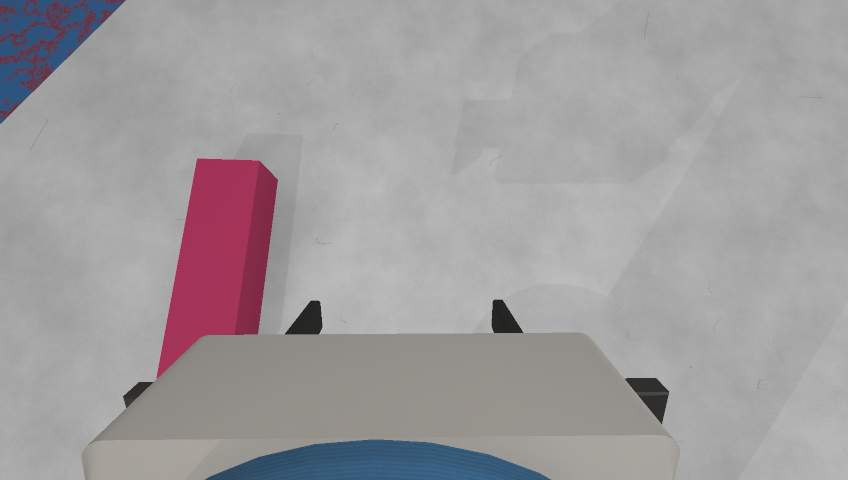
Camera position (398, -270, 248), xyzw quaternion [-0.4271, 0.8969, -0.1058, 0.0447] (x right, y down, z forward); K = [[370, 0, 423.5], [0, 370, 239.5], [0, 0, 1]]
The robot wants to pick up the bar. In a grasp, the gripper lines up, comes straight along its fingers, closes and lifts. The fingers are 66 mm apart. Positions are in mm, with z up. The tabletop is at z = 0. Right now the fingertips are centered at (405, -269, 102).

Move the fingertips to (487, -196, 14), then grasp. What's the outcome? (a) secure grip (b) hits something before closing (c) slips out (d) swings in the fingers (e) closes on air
a

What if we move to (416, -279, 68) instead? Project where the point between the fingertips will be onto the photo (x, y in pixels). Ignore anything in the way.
(412, 286)

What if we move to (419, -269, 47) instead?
(395, 297)

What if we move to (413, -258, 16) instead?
(390, 319)

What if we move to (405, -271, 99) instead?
(410, 312)

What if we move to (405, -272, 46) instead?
(414, 314)

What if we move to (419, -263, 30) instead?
(388, 307)

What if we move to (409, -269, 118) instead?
(398, 304)
